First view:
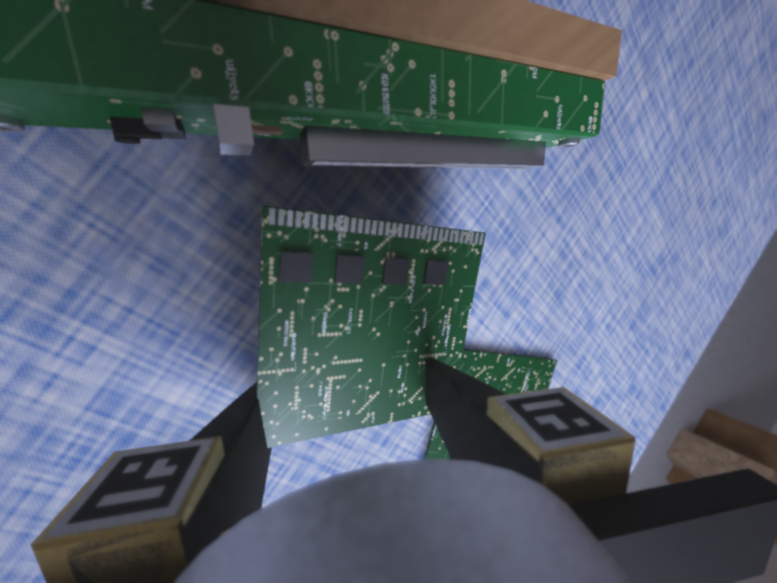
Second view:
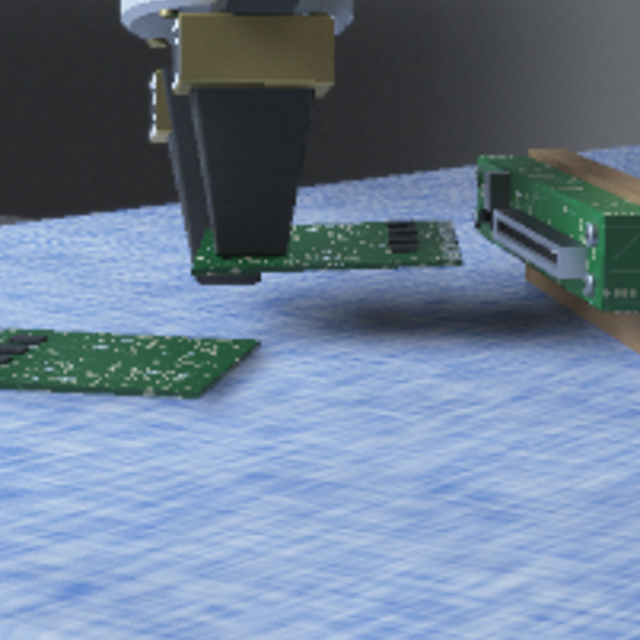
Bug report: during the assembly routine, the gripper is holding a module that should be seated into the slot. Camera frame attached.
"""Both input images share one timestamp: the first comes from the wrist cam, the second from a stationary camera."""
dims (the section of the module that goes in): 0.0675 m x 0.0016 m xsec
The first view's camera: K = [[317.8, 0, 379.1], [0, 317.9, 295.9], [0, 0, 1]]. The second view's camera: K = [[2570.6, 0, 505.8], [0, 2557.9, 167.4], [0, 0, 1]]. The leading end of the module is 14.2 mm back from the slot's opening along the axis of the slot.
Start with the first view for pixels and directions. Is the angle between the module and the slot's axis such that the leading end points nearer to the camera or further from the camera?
further

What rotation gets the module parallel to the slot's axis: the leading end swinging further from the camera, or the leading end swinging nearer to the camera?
nearer

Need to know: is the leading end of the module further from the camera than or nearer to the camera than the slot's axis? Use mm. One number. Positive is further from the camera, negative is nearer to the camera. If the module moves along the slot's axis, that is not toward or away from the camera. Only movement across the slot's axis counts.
-5.7

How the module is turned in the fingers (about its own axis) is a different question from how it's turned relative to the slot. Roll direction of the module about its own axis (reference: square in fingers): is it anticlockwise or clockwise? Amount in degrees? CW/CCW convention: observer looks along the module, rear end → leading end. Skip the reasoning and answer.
clockwise, 16 degrees

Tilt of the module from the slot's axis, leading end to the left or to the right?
right

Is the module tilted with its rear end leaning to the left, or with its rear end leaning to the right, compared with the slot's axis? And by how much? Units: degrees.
left, 9 degrees

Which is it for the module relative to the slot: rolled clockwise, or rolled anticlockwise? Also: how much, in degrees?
clockwise, 1 degree

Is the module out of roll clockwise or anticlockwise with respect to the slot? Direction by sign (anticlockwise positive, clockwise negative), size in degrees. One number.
-1
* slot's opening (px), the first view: (438, 165)
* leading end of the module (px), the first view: (392, 221)
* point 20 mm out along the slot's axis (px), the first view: (439, 239)
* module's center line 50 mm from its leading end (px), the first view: (372, 385)
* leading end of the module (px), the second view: (457, 241)
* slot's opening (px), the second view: (524, 242)
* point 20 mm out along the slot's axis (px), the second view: (445, 241)
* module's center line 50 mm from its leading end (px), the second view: (258, 248)
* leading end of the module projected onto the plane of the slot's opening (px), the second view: (512, 241)
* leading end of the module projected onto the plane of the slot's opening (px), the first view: (390, 165)

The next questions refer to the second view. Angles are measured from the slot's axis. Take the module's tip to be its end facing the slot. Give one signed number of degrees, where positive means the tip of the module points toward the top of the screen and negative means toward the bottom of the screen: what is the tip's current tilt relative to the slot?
2
